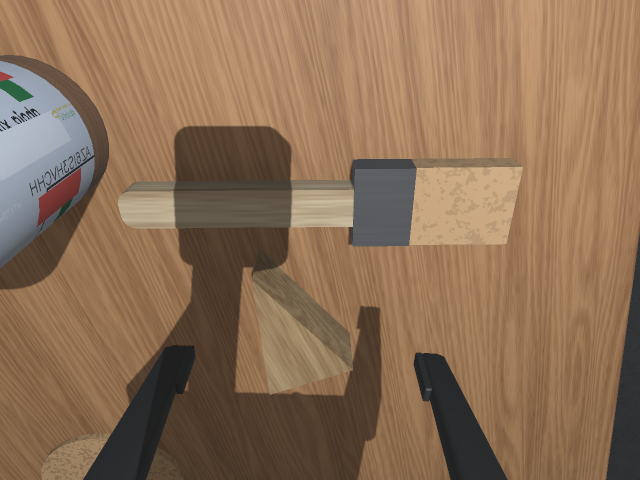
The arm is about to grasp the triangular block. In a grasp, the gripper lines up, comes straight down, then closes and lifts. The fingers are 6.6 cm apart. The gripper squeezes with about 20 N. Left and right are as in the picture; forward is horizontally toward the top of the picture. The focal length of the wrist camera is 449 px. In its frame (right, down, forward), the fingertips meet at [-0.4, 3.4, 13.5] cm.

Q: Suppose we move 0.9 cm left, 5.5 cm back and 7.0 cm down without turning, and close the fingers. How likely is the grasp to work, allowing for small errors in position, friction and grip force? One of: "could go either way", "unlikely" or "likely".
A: likely

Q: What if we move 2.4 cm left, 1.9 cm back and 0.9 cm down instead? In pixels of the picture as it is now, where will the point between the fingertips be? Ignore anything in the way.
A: [236, 377]

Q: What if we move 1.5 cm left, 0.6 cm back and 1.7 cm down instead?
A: [264, 331]
